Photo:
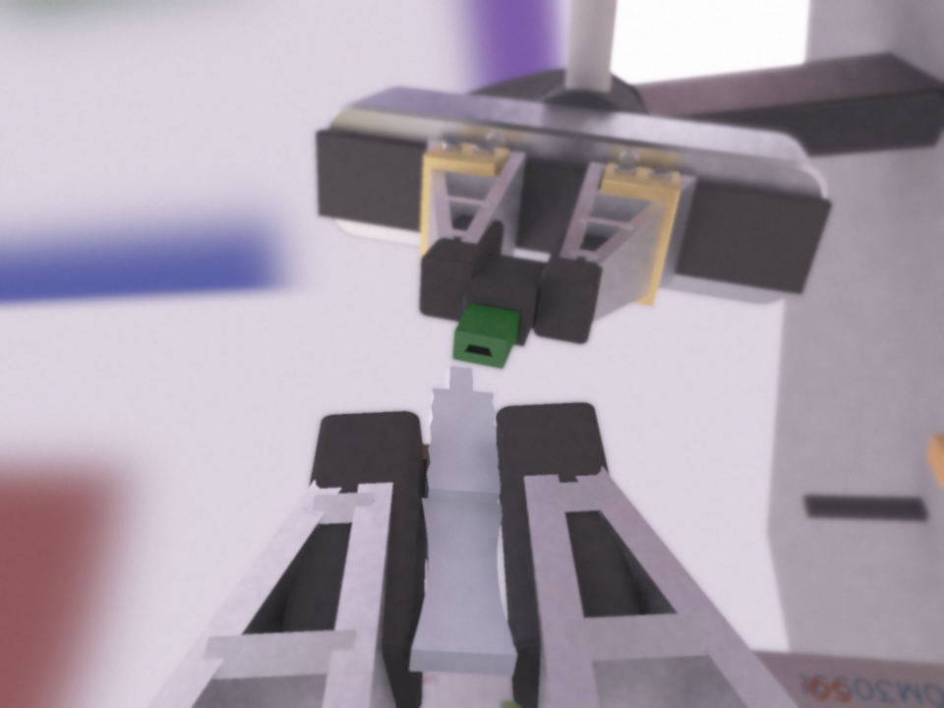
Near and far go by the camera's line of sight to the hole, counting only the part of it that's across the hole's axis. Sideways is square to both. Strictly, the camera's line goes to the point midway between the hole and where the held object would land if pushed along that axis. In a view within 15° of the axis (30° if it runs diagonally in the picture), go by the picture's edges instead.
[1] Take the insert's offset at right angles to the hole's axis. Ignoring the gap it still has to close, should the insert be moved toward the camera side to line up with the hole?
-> No
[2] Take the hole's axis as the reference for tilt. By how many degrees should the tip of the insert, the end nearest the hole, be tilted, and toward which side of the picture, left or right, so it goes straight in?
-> 14.3° to the right
